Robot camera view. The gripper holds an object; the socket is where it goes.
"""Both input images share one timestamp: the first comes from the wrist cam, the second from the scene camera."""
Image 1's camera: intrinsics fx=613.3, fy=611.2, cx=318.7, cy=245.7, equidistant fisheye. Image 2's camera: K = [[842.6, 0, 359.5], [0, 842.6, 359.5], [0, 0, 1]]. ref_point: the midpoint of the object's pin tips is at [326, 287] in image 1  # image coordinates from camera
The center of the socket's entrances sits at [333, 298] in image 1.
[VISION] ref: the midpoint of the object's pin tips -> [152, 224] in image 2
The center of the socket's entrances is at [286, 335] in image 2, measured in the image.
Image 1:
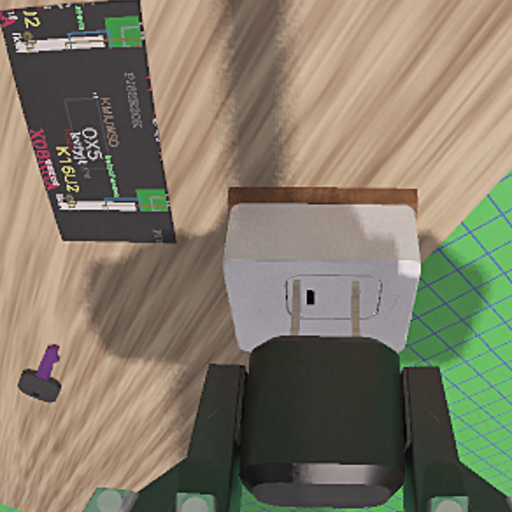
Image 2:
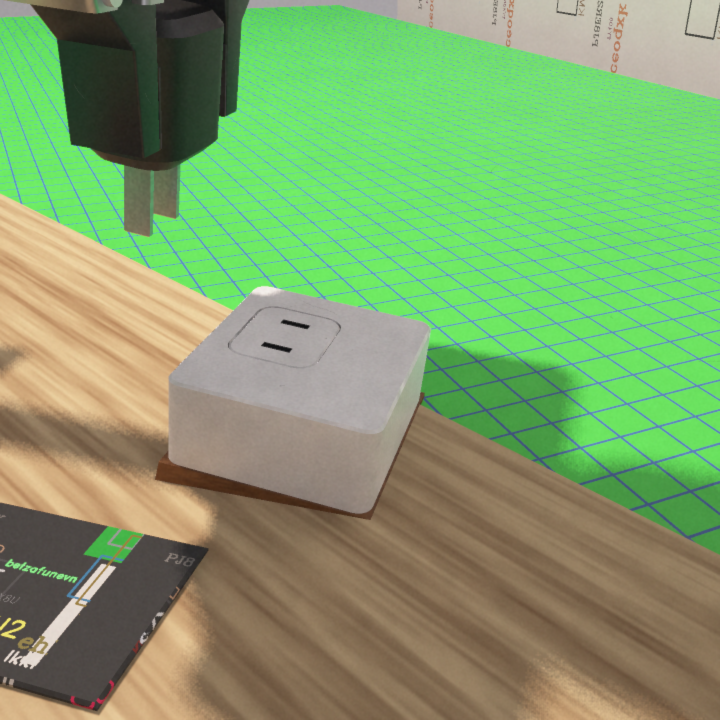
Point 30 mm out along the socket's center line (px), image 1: [332, 391]
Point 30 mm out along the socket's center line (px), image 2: [295, 215]
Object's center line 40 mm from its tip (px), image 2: [155, 43]
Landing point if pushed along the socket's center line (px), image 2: [153, 308]
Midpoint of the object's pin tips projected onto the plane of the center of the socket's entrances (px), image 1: [326, 216]
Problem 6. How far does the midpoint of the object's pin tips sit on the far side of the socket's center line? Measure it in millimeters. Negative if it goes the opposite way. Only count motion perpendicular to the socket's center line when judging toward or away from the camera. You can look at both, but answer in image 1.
-33.6
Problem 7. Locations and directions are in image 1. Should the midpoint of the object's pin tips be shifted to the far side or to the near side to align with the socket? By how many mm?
Far side, 33.6 mm
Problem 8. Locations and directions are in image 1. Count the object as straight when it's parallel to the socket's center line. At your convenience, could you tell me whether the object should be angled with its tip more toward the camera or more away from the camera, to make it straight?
Away
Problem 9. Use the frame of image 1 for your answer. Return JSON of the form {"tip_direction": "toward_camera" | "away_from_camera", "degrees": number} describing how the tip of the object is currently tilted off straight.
{"tip_direction": "toward_camera", "degrees": 2.1}
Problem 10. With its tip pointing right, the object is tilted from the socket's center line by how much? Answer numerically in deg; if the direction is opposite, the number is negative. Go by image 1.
0.5
